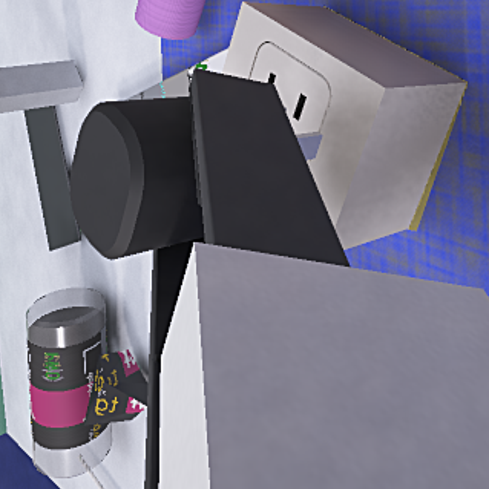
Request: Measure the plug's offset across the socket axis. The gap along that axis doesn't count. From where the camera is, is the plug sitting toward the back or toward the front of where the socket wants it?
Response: front
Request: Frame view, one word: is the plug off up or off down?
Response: down
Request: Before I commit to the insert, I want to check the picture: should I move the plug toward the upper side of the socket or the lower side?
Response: Move it toward the upper side in the picture.
